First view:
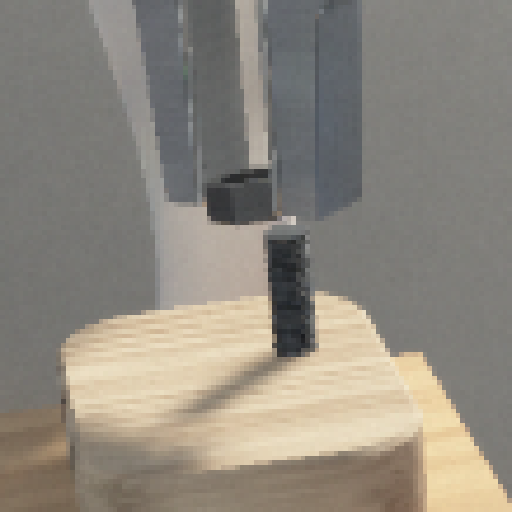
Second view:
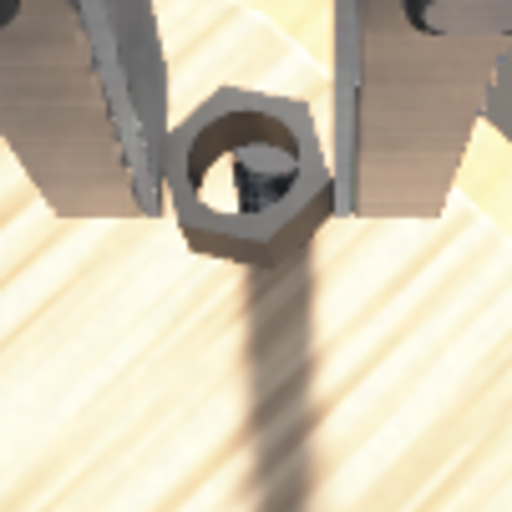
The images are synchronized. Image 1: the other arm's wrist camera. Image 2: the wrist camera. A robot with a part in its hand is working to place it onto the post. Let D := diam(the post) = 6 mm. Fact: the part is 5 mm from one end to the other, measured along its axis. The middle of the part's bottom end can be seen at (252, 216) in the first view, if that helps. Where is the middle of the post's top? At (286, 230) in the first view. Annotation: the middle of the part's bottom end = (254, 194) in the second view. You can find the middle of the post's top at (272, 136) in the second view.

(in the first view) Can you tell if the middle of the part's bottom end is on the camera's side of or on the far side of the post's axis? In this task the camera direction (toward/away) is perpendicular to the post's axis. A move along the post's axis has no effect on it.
camera's side
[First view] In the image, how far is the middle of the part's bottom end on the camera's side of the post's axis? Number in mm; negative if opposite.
+3.7
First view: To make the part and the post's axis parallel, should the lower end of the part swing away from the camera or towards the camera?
away
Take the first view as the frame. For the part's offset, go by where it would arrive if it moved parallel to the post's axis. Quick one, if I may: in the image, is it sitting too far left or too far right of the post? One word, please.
left
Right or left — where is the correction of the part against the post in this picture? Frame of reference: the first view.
Right
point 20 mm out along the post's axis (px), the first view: (272, 76)
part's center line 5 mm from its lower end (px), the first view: (247, 177)
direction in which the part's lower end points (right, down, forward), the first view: [0.16, 0.92, 0.34]
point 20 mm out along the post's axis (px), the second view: (259, 1)
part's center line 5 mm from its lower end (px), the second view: (243, 162)
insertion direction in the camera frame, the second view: [-0.06, 0.36, 0.93]
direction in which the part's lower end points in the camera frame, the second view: [0.03, 0.41, 0.91]
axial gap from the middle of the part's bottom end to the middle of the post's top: 3.5 mm
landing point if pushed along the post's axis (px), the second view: (257, 213)
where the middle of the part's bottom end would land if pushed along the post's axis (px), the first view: (255, 242)
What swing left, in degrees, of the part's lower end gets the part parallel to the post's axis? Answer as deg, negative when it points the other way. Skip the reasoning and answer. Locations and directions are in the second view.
+5
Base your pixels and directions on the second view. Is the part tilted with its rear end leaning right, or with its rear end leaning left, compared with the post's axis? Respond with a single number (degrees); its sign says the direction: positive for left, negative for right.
+5
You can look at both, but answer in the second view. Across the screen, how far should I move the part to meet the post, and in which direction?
1.5 mm to the right
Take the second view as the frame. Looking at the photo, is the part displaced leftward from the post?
Yes
